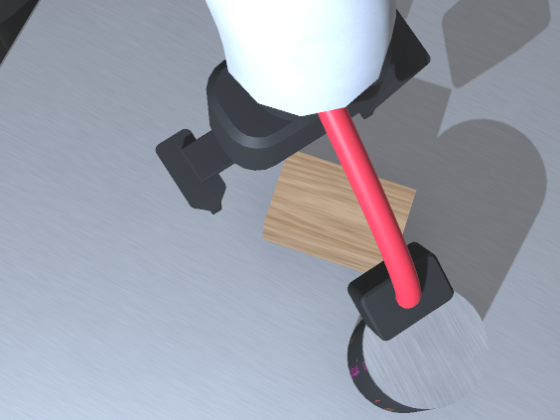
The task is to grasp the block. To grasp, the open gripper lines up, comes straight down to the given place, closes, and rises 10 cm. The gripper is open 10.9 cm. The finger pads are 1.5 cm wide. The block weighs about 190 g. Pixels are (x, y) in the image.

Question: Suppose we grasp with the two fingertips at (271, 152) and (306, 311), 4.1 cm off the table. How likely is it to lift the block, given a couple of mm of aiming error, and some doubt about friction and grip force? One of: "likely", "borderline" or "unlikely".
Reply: borderline
